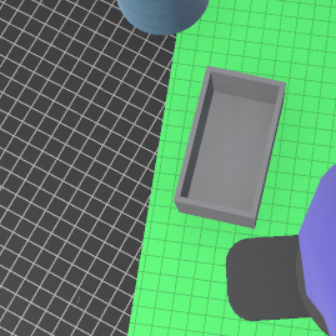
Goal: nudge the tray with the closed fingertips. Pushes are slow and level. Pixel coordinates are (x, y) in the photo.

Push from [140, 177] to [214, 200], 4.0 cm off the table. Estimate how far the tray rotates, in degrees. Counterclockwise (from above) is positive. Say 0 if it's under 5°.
28
